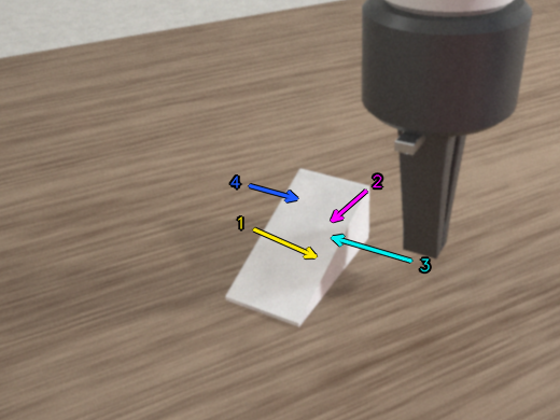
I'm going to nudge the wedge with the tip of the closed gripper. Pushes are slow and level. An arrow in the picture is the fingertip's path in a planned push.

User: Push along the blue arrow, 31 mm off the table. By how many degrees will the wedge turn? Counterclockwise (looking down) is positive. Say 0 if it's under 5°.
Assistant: -9
